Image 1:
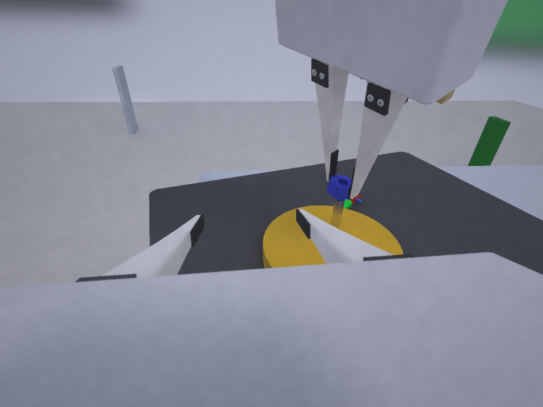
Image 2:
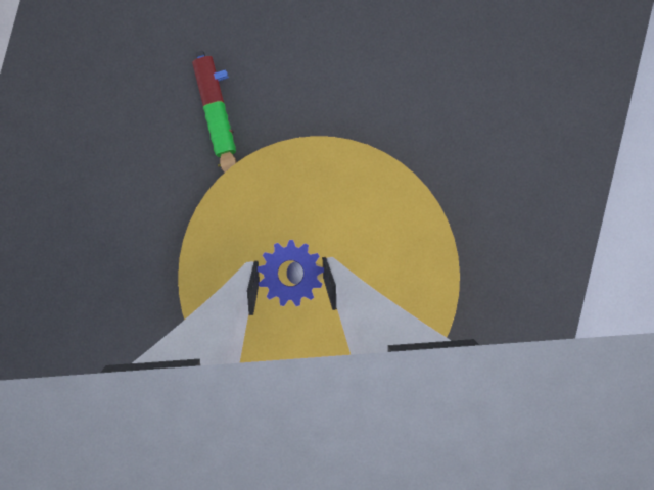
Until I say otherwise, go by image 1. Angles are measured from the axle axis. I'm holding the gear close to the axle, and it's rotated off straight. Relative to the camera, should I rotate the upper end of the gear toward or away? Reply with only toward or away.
away
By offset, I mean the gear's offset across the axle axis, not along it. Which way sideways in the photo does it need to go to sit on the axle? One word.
right
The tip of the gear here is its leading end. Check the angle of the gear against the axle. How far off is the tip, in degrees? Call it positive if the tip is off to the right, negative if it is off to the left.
-8°
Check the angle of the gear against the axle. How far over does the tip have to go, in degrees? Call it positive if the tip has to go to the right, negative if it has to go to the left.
+8°
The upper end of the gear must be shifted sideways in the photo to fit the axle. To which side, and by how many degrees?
Left, 8°
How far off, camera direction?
1.2 mm too far from the camera.
